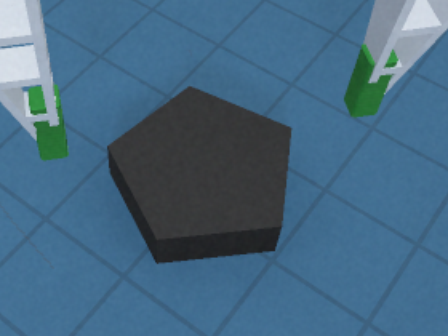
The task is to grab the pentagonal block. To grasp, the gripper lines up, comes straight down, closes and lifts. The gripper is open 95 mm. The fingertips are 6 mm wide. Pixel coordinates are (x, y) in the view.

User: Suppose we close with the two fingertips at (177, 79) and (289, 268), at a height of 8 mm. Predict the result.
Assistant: It's held firmly, and lifts cleanly.
